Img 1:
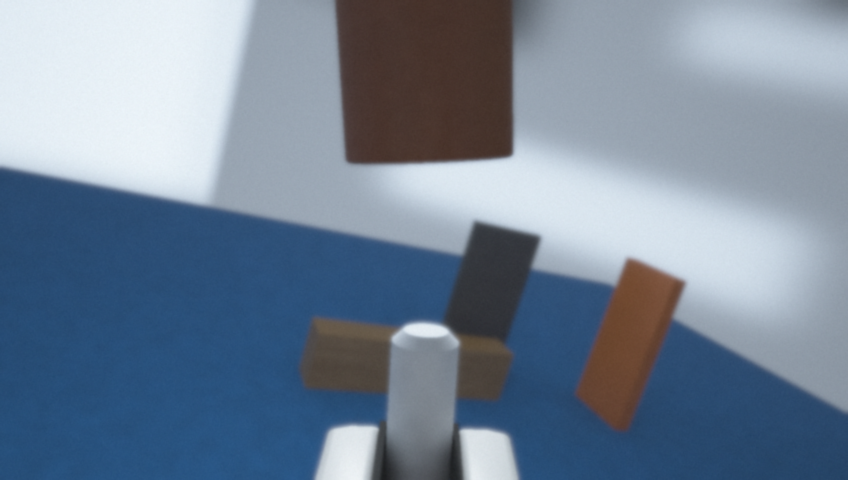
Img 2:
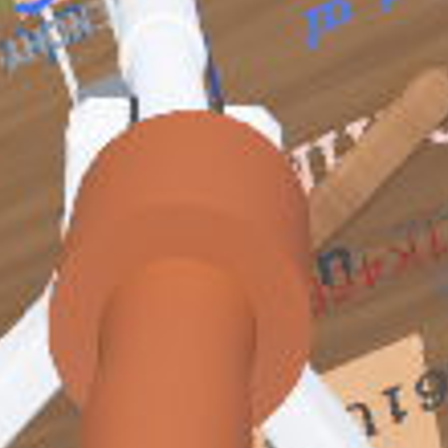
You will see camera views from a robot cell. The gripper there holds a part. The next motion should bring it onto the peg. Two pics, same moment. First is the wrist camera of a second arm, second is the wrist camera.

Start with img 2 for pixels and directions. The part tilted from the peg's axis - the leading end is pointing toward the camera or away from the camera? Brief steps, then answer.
Leading end at [189, 230]
30 mm back along its center line: [168, 417]
If it were straight, that would be at [214, 394]
The difference has a component of 16.1 px away from the camera
At about 13.31 px/mm, that's 16.1 / 13.31 = 1.2 mm
Its rear end leans asin(1.2 / 30) = 2° that way, so its leading end points toward the camera
So: toward
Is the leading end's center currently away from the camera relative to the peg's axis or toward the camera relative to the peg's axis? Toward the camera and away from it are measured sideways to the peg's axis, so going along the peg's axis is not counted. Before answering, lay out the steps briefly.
Img 2: leading end at [189, 230], peg at [182, 190]
Img 1: leading end at [429, 159], peg at [426, 330]
Let g be the gap along the axis, d the offset away from img 2's camera, and s the offset to the right in img 2
s ≈ 0.1 mm
In img 2 it looks 3.1 mm out along the axis: 0.34 g + 0.94 d = 3.1
In img 1 it looks 20.0 mm out along the axis: 0.96 g - 0.28 d + 0.08 s = 20.0
Solving: g = 19.7 mm, d = -3.8 mm
So: toward
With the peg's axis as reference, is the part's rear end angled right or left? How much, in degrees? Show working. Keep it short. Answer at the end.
Leading end at [189, 230]
30 mm back along its center line: [168, 417]
If it were straight, that would be at [214, 394]
The difference has a component of 49.0 px left
At about 14.65 px/mm, that's 49.0 / 14.65 = 3.3 mm
Its rear end leans asin(3.3 / 30) = 6° that way, so its leading end points right
So: 6° left
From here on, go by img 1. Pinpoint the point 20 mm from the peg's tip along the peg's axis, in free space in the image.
[437, 157]
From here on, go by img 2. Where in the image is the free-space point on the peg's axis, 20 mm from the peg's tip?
[195, 274]
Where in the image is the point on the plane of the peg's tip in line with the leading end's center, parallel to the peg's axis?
[177, 150]
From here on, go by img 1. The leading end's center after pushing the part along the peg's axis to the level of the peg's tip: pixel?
[419, 321]
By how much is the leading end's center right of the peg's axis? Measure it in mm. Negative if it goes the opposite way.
-0.9
